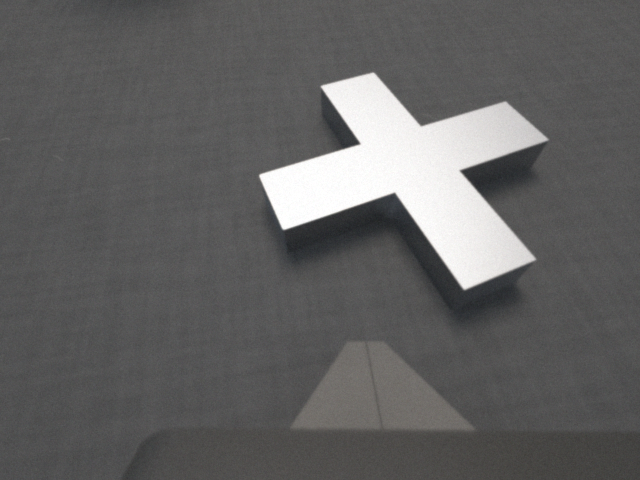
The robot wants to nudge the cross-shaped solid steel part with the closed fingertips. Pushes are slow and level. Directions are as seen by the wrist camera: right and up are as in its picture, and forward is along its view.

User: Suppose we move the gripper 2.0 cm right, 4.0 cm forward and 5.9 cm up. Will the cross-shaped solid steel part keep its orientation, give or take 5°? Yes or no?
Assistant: Yes
